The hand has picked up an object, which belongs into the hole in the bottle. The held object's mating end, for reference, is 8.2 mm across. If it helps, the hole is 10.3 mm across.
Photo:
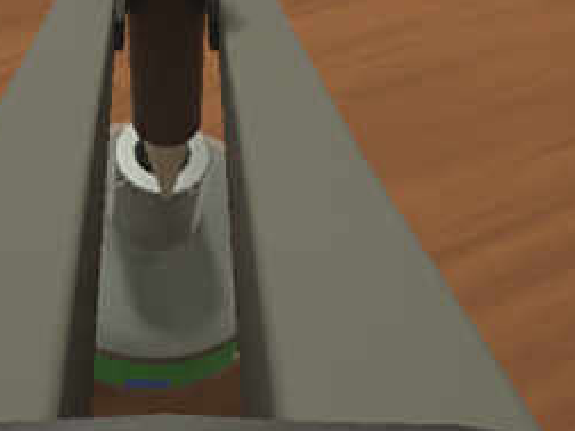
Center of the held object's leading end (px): (166, 195)
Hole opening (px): (162, 152)
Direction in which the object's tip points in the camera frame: [0.00, 0.68, 0.73]

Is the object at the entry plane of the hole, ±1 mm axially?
No
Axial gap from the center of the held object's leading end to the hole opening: 11.3 mm
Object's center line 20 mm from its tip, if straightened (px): (177, 124)
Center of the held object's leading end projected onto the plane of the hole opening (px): (160, 230)

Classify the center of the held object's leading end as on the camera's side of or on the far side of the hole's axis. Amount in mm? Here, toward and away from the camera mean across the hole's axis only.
15.9 mm to the camera's side

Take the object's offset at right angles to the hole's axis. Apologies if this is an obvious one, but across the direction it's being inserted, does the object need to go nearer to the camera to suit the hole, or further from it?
further

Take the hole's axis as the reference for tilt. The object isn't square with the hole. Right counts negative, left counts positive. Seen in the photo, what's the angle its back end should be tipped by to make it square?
-5°

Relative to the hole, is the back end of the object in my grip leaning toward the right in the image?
No
